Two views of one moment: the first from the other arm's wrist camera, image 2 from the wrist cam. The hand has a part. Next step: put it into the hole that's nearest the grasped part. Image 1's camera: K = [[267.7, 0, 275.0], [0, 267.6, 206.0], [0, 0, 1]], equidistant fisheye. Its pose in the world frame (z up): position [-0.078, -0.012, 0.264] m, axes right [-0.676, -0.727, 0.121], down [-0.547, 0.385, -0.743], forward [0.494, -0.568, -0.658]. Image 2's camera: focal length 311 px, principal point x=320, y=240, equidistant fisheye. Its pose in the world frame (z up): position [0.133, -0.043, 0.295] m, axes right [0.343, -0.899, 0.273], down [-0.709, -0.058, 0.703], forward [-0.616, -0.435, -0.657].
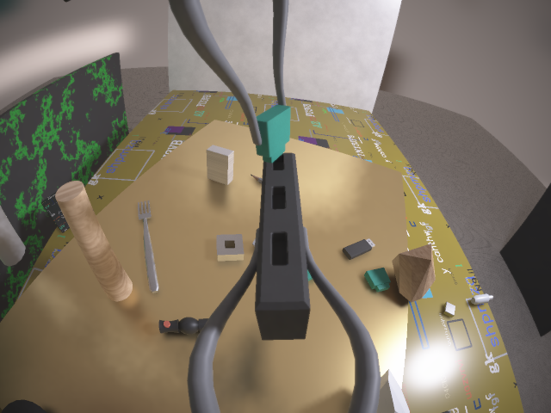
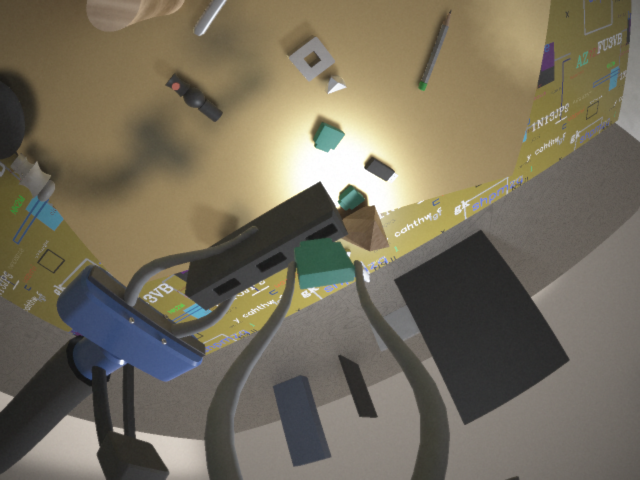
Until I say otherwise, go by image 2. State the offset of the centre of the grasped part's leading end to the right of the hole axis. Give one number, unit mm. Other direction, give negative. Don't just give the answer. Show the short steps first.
Tip at x=315, y=243, hole at x=321, y=234
Gap along the axis ≈ 7.3 mm
Pushed straight in, it lands at x=313, y=236
Its miss has a component of 8.3 px left
Scale that way ≈ 1.7 px/mm
Offset = 8.3 / 1.7 = 4.9 mm
=> -4.9
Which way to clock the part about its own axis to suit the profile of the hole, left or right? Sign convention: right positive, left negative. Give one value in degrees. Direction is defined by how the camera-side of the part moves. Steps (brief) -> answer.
Across its tip, its midline runs from x=300, y=245 to x=330, y=241
Matched to the hole, that would run from x=302, y=251 to x=328, y=236
So it's rolled about 29° right
=> -29
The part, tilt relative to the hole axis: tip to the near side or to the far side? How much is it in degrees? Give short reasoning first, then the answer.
If it were straight, the part would be seen about 41° from end-on
It's seen about 40° from end-on
Its tail end leans 41 - 40 = 1° to the near side, so its tip points to the far side
=> 1 degree to the far side
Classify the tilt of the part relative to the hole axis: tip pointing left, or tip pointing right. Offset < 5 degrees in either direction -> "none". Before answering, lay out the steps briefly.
Tip at x=315, y=243
20 mm back along its center line: x=323, y=267
If it were straight, that would be at x=322, y=267
The difference has a component of 1.6 px right
At about 1.92 px/mm, that's 1.6 / 1.92 = 0.8 mm
Its tail end leans asin(0.8 / 20) = 2° that way, so its tip points left
=> none
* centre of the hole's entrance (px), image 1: x=278, y=161
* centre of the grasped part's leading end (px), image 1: x=274, y=155
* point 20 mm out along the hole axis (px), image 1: x=277, y=134
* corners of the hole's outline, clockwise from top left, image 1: x=272, y=154, x=283, y=154, x=283, y=169, x=272, y=170
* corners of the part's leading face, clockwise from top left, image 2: x=300, y=241, x=330, y=237, x=329, y=246, x=300, y=250
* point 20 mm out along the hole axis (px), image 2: x=328, y=257
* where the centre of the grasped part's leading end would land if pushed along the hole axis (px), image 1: x=274, y=165
